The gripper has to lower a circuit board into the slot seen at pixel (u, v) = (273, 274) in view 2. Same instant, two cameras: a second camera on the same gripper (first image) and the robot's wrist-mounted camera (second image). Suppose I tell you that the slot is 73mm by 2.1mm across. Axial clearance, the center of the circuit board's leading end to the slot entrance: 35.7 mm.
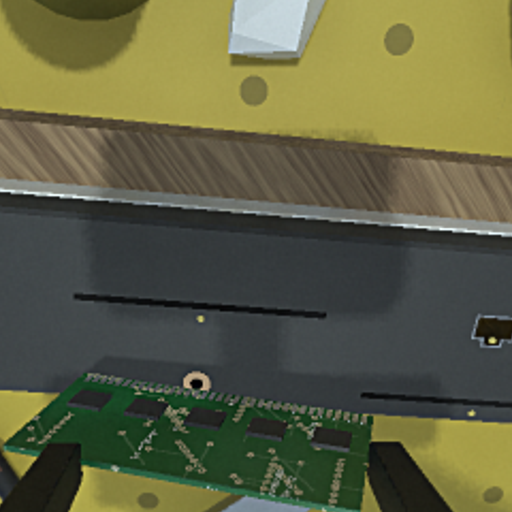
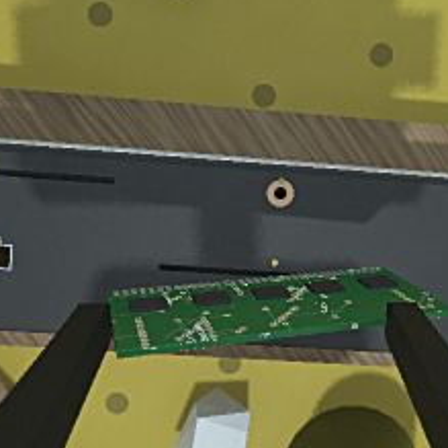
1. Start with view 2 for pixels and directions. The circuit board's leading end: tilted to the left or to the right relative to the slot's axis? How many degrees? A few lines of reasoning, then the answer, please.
Leading end at [255, 280]
30 mm back along its center line: [297, 324]
If it were straight, that would be at [257, 321]
The difference has a component of 40.0 px to the right
At about 4.87 px/mm, that's 40.0 / 4.87 = 8.2 mm
Its back end leans asin(8.2 / 30) = 16° that way, so its leading end points to the left
So: left, 16 degrees

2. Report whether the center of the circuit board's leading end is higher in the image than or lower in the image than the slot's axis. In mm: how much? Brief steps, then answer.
Leading end at [255, 280], slot at [273, 274]
Gap along the axis ≈ 35.7 mm
Pushed straight in, it lands at [253, 249]
Its miss has a component of 25.4 px toward the top of the picture
Scale that way ≈ 3.1 px/mm
Offset = 25.4 / 3.1 = 8.2 mm
So: higher, 8.2 mm

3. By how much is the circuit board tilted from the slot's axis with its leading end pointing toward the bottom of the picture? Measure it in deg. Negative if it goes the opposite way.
-2

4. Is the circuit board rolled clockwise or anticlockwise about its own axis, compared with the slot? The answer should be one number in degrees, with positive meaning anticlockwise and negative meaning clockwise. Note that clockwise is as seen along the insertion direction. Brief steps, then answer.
Across its leading end, its midline runs from [113, 293] to [376, 269]
Matched to the slot, that would run from [113, 283] to [375, 278]
So it's rolled about 4° anticlockwise
So: 4

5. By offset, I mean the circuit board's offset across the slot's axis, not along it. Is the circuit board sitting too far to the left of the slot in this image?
Yes

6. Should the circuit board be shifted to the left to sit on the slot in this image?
No
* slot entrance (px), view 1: [201, 306]
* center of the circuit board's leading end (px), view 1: [221, 395]
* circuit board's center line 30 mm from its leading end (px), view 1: [176, 467]
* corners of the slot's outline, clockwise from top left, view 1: [77, 293], [323, 312], [322, 318], [77, 300]
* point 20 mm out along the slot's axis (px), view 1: [197, 336]
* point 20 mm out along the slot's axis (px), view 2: [277, 293]
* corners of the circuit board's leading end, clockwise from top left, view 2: [113, 290], [376, 266], [376, 272], [113, 296]
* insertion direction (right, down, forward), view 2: [-0.06, -0.11, 0.99]
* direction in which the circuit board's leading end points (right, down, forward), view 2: [-0.33, -0.15, 0.93]
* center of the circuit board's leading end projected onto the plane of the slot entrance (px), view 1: [224, 331]

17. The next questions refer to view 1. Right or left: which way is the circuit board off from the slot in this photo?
It's off to the right.

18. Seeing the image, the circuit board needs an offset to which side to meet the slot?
The left
